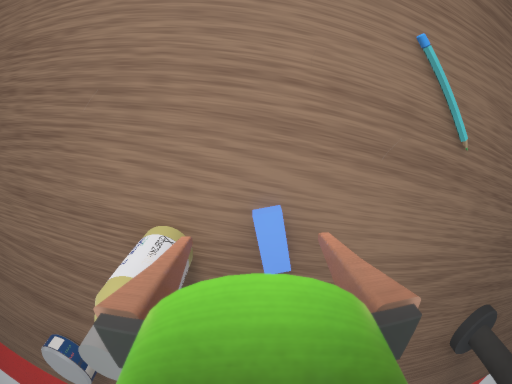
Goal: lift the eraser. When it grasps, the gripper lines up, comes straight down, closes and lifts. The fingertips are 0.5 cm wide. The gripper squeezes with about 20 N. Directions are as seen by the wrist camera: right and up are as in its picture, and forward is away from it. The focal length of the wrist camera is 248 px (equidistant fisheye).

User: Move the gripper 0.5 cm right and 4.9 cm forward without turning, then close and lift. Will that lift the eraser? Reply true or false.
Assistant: true
